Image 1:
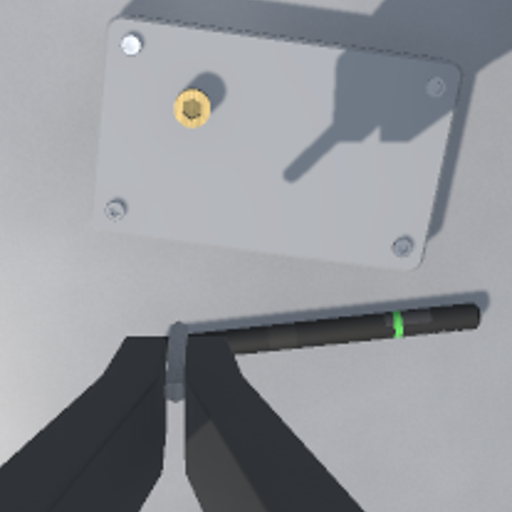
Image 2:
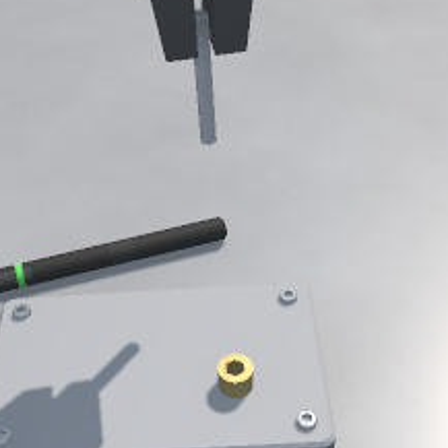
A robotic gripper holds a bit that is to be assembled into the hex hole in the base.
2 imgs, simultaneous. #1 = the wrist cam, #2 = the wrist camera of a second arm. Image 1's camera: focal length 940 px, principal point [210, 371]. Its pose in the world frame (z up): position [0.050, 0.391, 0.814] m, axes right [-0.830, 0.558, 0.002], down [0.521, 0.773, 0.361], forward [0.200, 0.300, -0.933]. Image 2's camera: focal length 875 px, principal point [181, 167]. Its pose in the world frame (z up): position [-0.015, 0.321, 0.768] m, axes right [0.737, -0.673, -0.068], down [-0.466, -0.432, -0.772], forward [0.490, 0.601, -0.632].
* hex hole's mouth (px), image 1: [192, 109]
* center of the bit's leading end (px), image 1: [178, 329]
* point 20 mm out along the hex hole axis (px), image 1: [190, 120]
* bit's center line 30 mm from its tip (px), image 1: [175, 388]
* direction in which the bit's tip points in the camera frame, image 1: [-0.02, -0.34, 0.94]
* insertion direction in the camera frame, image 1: [0.00, -0.36, 0.93]
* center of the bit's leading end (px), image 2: [208, 140]
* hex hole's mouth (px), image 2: [235, 367]
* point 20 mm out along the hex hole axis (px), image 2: [232, 303]
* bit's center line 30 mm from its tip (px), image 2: [199, 21]
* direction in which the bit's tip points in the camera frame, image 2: [0.08, 0.75, 0.65]
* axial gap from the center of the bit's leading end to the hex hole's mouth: 32.7 mm
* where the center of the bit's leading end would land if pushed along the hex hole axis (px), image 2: [215, 248]
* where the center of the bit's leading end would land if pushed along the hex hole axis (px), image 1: [183, 281]
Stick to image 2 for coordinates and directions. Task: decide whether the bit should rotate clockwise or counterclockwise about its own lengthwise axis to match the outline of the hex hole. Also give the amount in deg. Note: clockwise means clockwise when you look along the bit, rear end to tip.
Unclear from this view: probably between 23 degrees clockwise and 8 degrees counterclockwise. I'd look again from closer, or from another side.
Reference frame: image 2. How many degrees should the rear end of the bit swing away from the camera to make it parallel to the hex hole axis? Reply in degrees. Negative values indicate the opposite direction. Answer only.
2
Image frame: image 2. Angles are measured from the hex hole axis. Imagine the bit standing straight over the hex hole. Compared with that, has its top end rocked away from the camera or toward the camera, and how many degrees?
Toward the camera, 2 degrees.
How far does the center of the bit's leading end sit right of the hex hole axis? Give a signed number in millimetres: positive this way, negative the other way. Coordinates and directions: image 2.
-3.0
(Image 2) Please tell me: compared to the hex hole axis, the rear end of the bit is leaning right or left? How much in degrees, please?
left, 1 degree
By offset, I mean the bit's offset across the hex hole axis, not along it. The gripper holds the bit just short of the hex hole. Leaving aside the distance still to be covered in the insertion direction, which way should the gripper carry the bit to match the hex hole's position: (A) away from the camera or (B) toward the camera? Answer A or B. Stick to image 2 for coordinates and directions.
B
